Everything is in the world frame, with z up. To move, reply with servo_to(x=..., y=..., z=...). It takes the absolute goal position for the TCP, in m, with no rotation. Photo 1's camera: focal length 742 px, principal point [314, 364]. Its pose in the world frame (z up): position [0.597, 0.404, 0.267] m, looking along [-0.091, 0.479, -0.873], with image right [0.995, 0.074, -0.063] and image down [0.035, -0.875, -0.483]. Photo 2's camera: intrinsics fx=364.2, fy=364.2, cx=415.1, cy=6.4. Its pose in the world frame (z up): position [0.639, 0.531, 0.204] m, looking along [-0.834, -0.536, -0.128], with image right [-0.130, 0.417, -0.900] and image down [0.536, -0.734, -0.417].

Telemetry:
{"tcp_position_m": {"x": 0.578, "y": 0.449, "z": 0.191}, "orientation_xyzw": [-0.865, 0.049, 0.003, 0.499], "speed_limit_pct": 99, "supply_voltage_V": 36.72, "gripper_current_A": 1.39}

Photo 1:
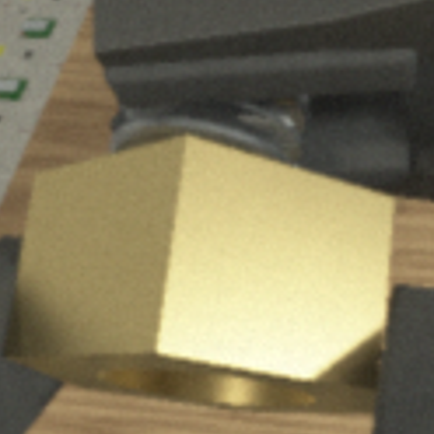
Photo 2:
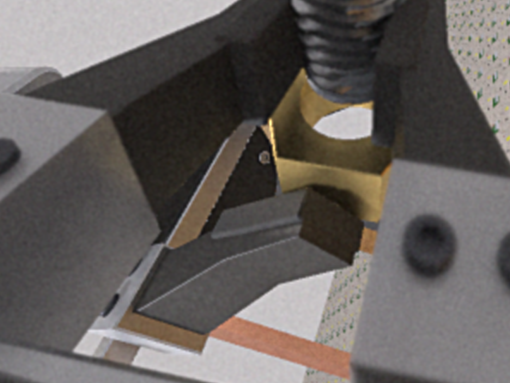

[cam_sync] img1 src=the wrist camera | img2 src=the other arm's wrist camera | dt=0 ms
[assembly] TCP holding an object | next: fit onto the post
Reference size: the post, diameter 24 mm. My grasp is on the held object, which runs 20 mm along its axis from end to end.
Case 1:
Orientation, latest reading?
[-0.865, 0.049, 0.003, 0.499]
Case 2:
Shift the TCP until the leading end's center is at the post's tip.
servo_to(x=0.575, y=0.455, z=0.193)
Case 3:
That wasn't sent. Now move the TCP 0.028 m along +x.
servo_to(x=0.606, y=0.449, z=0.191)
